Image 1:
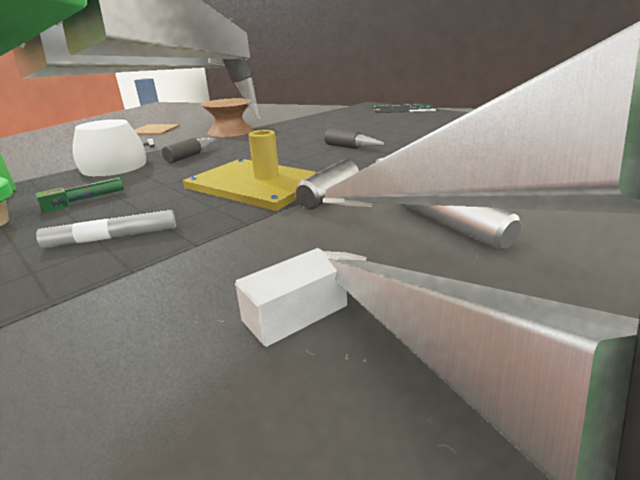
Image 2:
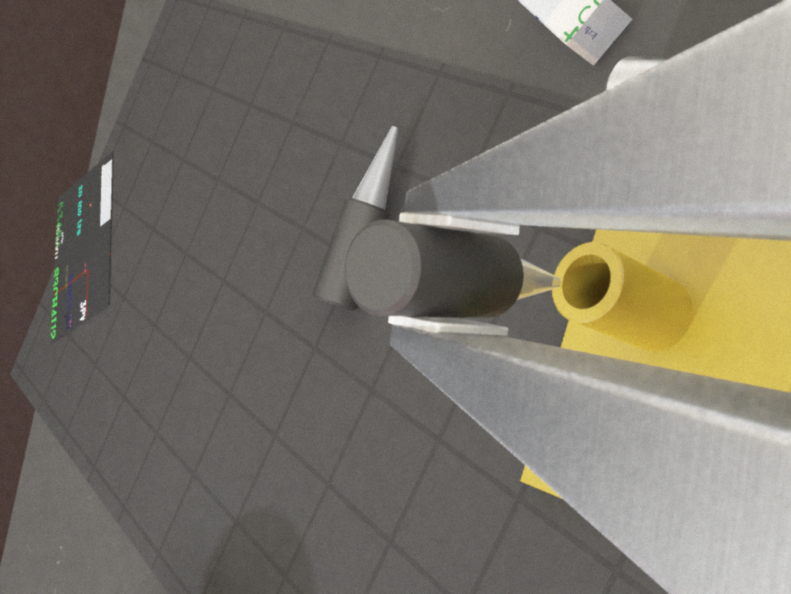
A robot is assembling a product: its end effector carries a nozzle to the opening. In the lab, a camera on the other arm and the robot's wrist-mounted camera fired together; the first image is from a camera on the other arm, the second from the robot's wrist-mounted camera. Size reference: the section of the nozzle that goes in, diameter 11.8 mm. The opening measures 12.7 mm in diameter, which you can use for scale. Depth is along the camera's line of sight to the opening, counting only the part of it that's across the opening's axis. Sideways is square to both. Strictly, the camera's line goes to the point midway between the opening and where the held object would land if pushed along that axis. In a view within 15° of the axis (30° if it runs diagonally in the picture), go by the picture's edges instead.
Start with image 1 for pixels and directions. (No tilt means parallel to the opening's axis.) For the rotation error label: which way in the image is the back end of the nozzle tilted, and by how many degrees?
Left, 15°
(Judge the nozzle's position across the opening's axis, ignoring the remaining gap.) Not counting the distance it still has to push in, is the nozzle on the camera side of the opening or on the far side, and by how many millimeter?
On the far side, 2.4 mm.
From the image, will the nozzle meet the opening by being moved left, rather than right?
No
